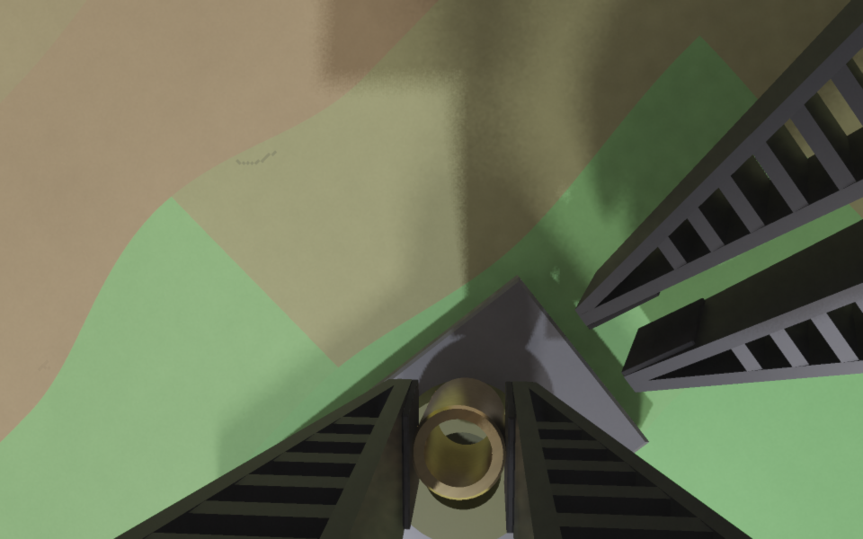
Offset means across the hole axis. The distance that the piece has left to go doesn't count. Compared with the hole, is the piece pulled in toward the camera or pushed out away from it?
Pulled in
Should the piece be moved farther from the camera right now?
Yes
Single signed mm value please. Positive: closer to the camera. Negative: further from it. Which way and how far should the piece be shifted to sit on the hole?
-12
